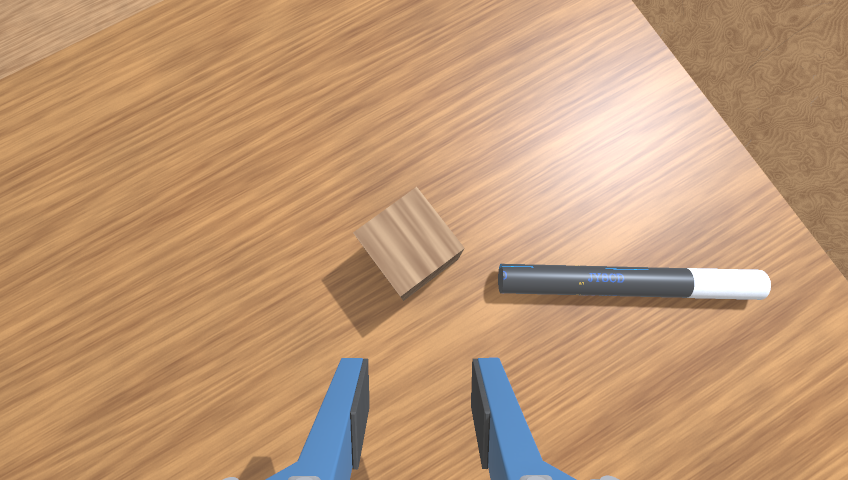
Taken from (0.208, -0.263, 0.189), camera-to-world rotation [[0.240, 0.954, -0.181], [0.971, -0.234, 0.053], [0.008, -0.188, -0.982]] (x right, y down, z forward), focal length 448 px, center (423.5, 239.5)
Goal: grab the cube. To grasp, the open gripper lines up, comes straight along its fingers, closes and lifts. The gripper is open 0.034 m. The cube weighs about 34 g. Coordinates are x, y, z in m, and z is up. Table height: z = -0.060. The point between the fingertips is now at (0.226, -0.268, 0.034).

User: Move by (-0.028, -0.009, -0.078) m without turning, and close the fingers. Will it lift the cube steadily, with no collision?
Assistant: No.
